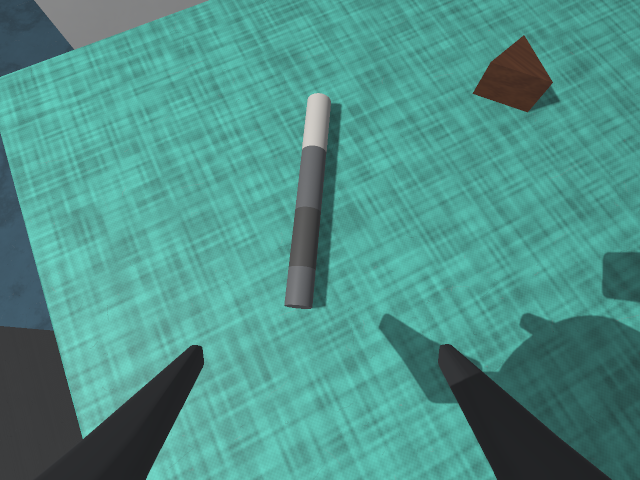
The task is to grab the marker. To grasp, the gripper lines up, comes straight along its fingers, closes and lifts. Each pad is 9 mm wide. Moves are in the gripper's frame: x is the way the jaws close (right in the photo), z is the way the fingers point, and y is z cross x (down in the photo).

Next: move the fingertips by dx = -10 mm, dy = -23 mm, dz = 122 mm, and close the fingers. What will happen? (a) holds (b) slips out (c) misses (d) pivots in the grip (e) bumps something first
a

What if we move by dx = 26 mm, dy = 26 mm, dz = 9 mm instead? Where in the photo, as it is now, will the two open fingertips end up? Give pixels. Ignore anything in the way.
(293, 401) and (498, 401)

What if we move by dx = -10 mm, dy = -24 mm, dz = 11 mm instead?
(173, 269) and (401, 268)

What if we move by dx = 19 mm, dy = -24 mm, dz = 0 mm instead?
(259, 283) and (511, 282)

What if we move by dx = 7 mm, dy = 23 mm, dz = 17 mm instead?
(244, 379) and (437, 379)
